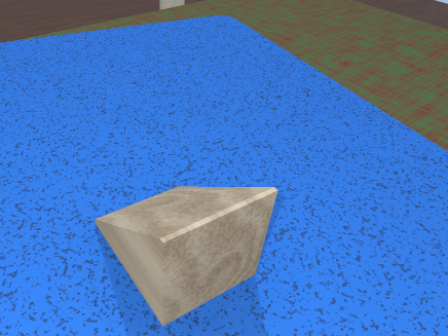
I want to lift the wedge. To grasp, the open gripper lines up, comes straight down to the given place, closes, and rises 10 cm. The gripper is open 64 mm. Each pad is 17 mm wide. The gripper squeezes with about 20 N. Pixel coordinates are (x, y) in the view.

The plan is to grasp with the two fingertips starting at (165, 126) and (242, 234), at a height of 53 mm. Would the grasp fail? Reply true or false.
true
